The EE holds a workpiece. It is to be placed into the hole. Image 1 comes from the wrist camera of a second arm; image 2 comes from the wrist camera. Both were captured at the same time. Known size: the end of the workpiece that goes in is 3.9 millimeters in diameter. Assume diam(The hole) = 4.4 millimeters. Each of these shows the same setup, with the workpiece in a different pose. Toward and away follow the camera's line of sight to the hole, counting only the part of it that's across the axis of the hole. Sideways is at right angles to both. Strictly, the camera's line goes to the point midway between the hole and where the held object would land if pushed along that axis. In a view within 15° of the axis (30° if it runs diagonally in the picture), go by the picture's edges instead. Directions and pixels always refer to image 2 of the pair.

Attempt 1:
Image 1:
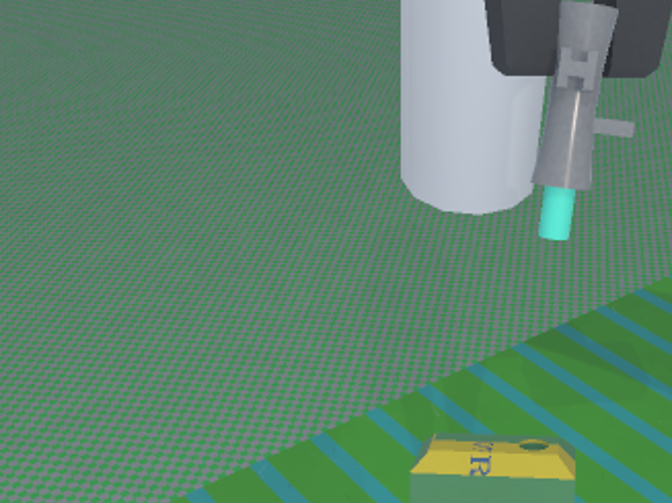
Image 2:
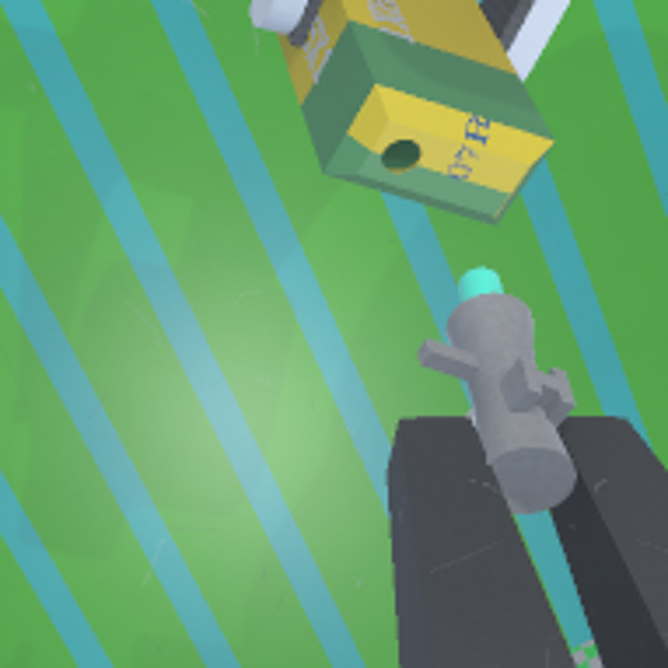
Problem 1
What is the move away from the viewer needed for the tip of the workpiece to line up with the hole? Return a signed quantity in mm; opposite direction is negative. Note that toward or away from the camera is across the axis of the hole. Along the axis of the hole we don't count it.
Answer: +4.6

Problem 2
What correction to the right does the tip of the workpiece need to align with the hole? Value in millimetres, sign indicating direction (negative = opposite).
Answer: -2.2

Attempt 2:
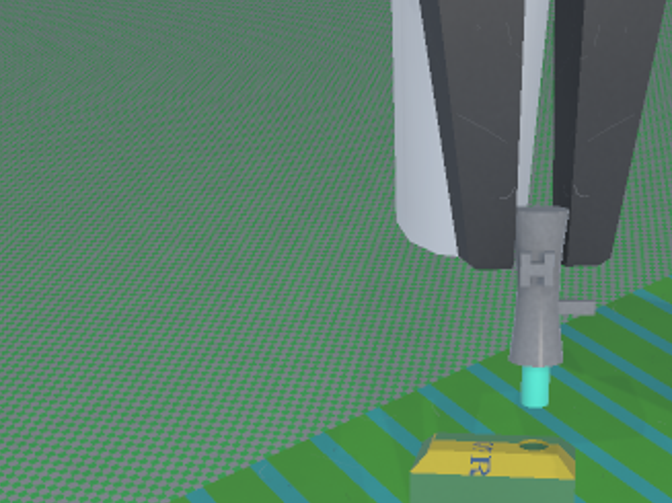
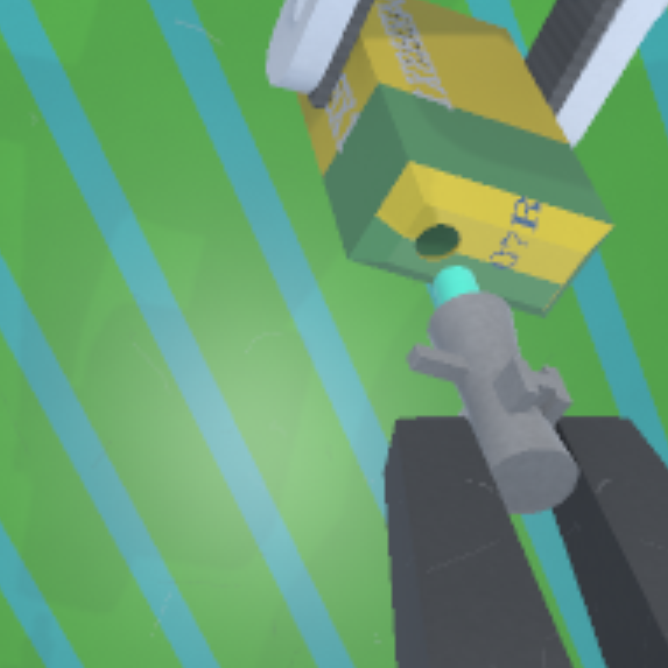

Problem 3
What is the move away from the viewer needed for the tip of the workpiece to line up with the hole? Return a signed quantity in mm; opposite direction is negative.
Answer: 0.0

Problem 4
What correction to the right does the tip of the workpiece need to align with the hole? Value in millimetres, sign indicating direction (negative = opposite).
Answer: 0.0

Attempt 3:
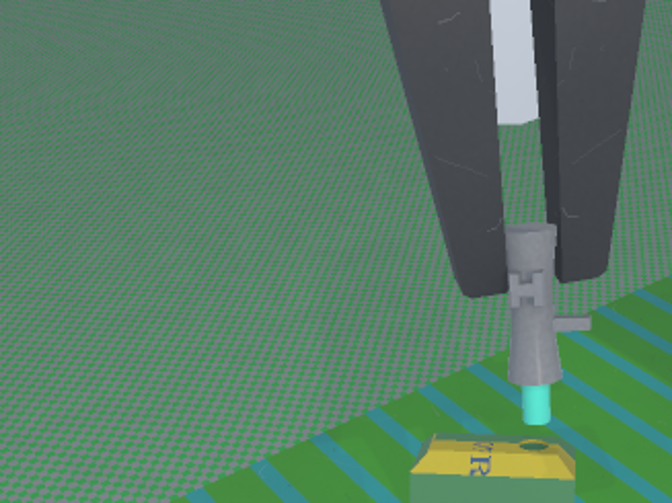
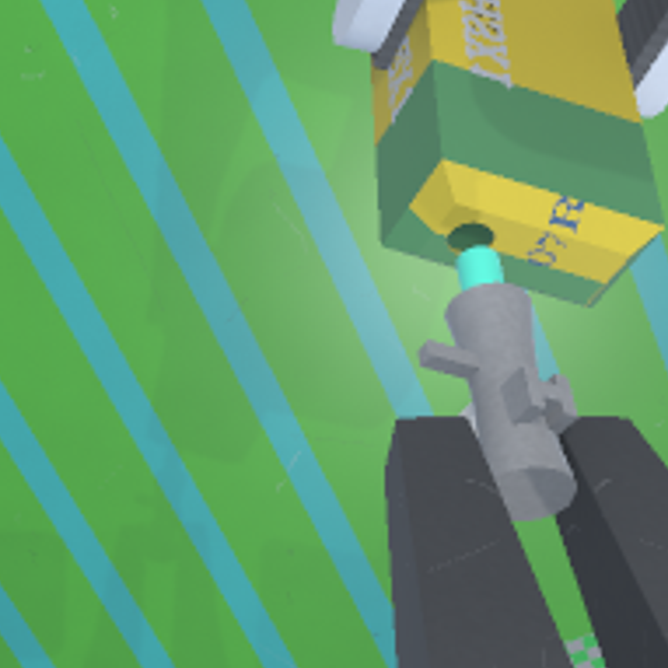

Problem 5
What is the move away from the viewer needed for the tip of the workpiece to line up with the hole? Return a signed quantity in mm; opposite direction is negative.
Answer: +1.3

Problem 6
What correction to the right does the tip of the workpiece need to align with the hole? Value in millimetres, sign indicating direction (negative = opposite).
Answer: -0.4

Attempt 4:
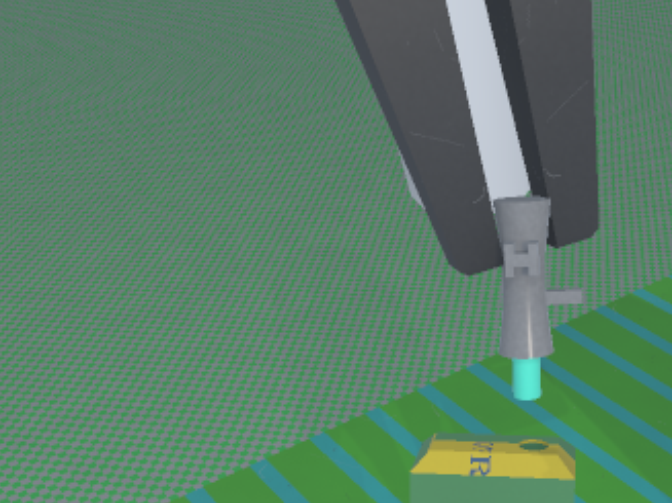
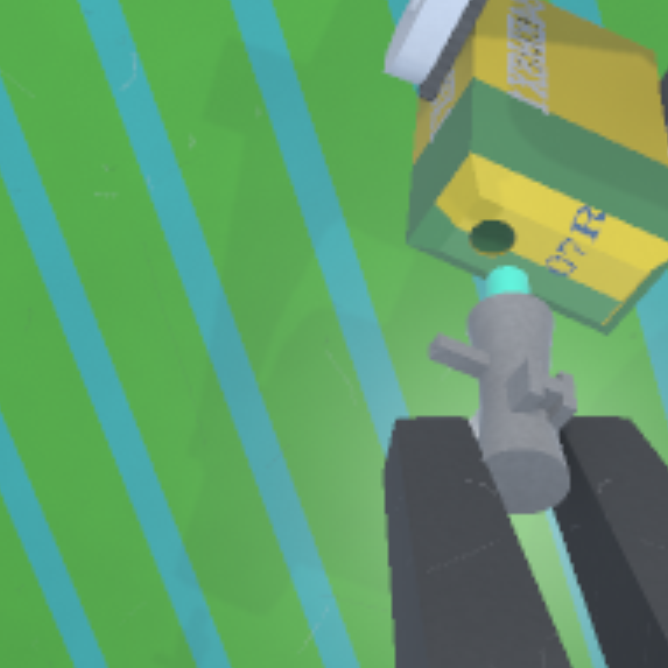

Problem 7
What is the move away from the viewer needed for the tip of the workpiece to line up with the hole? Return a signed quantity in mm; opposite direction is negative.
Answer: +0.2

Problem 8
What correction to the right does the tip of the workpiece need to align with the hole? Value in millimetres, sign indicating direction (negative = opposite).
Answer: -1.4

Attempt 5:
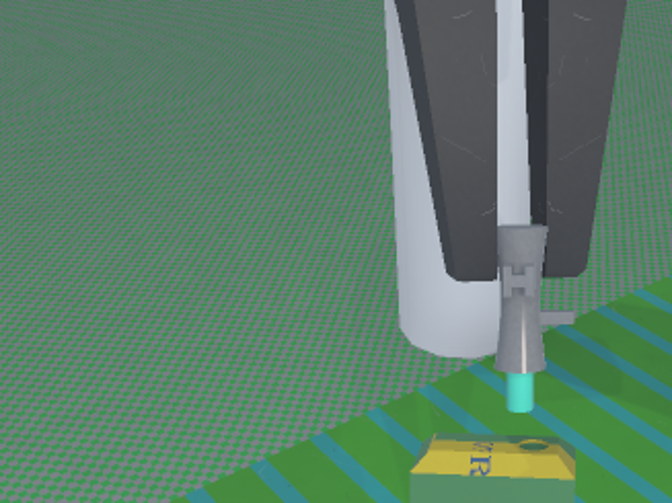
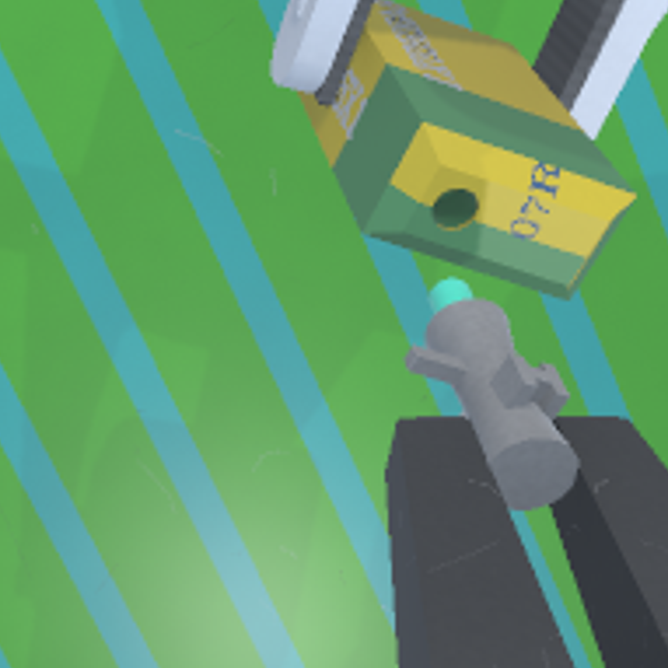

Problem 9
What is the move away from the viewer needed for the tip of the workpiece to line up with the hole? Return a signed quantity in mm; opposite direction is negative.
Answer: -6.3

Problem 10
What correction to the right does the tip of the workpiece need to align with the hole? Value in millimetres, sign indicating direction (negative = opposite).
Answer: +4.2

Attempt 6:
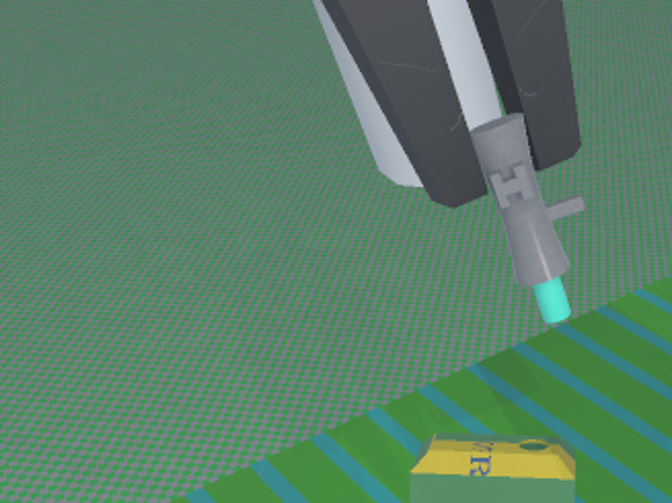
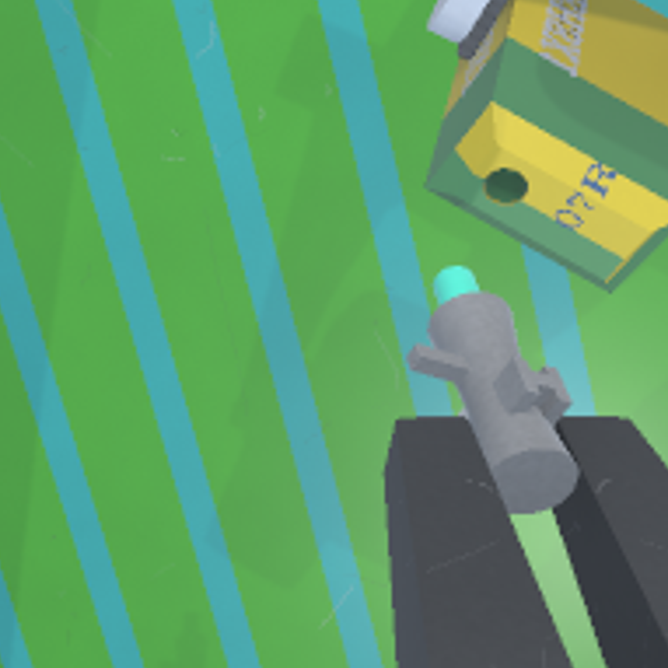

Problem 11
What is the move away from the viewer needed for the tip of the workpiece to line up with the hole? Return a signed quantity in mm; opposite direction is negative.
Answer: +0.2

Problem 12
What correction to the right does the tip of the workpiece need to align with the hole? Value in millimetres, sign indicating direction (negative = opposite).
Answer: +2.9
